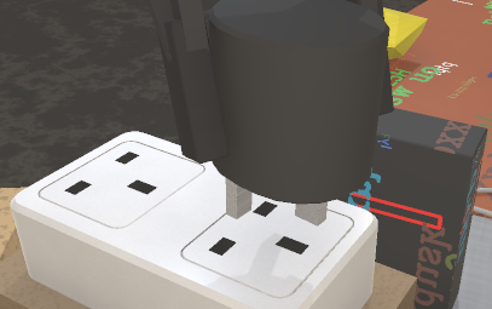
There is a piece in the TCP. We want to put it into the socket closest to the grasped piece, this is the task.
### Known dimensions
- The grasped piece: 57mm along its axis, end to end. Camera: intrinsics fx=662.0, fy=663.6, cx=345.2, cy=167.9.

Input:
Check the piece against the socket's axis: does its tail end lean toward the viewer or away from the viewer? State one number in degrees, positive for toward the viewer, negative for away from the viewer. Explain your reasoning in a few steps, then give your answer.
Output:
Leading end at (289,208)
50 mm back along its center line: (298,44)
If it were straight, that would be at (289,44)
The difference has a component of 0.5 px away from the viewer
At about 1.51 px/mm, that's 0.5 / 1.51 = 0.3 mm
Its tail end leans asin(0.3 / 50) = 0° that way
Final answer: 0

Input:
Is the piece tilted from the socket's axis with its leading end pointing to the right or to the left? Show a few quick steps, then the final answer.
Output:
Leading end at (289,208)
50 mm back along its center line: (298,44)
If it were straight, that would be at (289,44)
The difference has a component of 9.0 px to the right
At about 4.02 px/mm, that's 9.0 / 4.02 = 2.2 mm
Its tail end leans asin(2.2 / 50) = 3° that way, so its leading end points to the left
Final answer: left

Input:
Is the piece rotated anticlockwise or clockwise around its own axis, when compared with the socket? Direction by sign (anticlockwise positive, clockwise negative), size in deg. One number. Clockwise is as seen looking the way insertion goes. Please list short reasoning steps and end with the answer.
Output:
Across its leading end, its midline runs from (258,194) to (321,224)
Matched to the socket, that would run from (256,195) to (323,222)
So it's rolled about 5° clockwise
Final answer: -5

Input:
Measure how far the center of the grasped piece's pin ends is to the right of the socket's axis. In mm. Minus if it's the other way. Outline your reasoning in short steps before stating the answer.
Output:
Leading end at (289,208), socket at (270,236)
Gap along the axis ≈ 11.1 mm
Pushed straight in, it lands at (289,239)
Its miss has a component of 18.4 px to the right
Scale that way ≈ 3.37 px/mm
Offset = 18.4 / 3.37 = 5.5 mm
Final answer: 5.5
